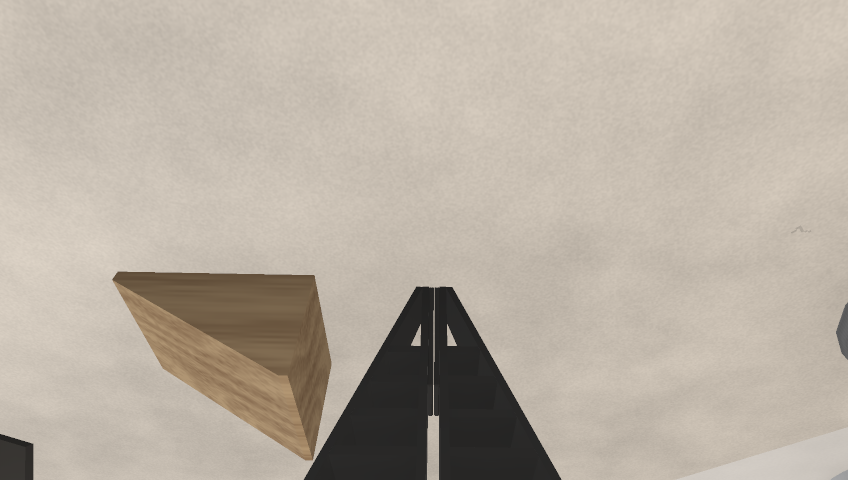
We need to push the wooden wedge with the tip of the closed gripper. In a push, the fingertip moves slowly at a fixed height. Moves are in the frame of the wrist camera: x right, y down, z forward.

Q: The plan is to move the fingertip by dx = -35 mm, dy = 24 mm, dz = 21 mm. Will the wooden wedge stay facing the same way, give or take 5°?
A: No.

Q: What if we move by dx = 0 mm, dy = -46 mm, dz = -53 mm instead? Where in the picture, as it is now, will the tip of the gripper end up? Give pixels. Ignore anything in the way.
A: (441, 33)

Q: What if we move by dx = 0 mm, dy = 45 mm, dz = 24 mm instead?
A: (432, 443)
